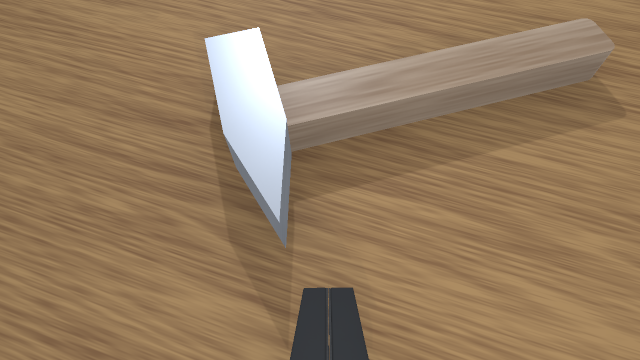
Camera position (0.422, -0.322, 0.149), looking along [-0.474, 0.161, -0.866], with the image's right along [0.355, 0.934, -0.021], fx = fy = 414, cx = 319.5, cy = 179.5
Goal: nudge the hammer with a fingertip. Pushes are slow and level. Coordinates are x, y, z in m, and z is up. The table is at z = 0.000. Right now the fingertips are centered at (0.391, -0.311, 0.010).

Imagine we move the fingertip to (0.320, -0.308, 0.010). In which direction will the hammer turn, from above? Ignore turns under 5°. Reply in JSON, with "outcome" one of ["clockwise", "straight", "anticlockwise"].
{"outcome": "clockwise"}
